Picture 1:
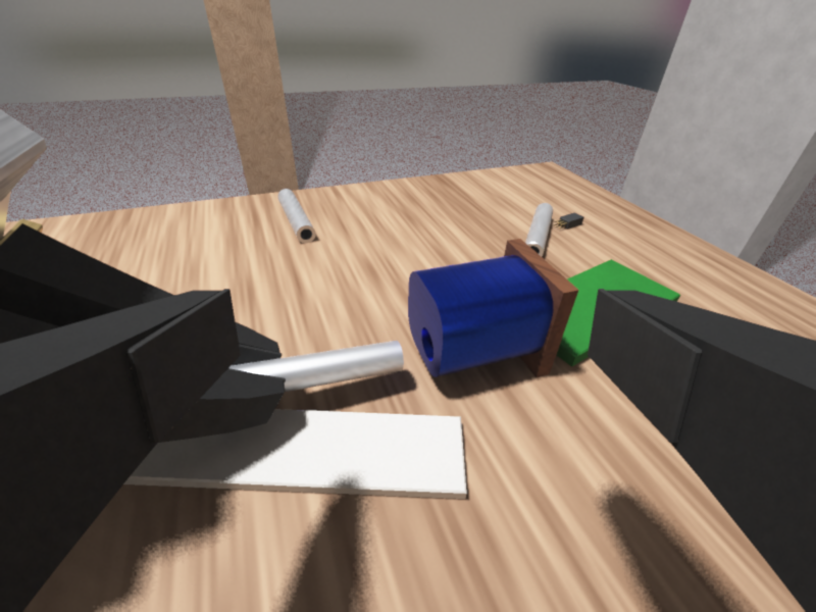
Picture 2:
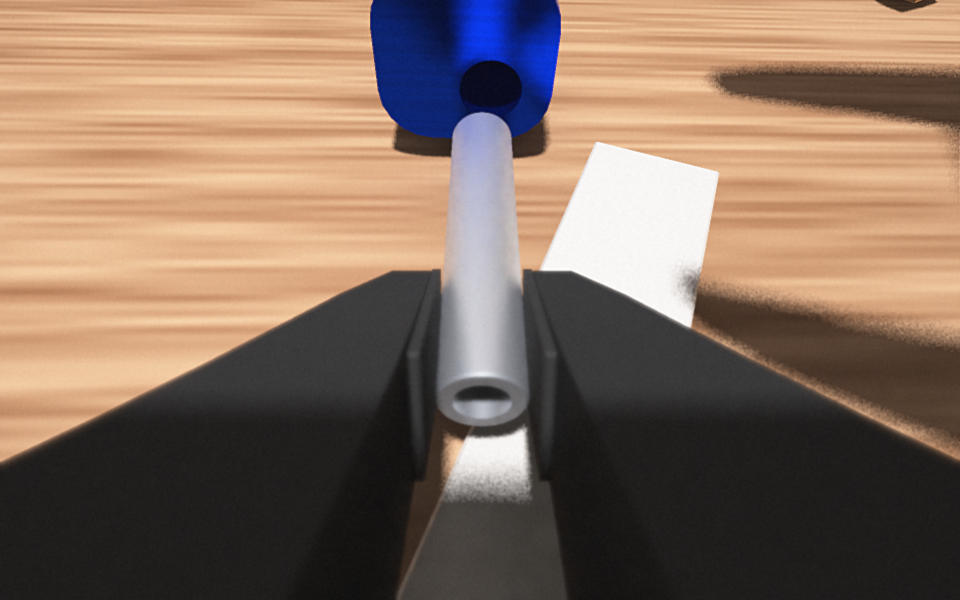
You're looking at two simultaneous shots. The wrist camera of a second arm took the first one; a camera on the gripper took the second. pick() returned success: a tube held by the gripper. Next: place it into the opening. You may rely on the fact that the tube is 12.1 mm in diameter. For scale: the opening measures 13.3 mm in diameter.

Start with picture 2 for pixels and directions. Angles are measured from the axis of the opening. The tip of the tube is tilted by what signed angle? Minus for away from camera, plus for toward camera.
-4.5°
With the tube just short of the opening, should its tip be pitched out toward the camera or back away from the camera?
Out toward the camera
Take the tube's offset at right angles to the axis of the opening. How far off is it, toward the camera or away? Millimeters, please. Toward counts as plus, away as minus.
-4.4 mm
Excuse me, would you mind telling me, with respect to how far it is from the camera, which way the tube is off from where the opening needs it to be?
Too far from the camera
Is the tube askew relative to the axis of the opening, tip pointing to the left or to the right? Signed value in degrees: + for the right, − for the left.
-0.4
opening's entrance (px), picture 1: [427, 344]
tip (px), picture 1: [398, 355]
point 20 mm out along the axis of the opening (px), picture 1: [377, 354]
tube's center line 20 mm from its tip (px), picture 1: [348, 364]
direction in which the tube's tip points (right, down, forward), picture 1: [0.94, -0.12, 0.33]
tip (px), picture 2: [481, 140]
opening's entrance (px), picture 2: [490, 90]
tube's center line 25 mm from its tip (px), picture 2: [481, 215]
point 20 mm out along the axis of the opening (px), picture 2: [490, 147]
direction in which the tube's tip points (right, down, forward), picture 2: [0.00, -0.73, 0.69]
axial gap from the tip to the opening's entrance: 11.2 mm
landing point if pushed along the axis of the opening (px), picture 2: [482, 109]
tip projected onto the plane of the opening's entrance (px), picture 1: [425, 349]
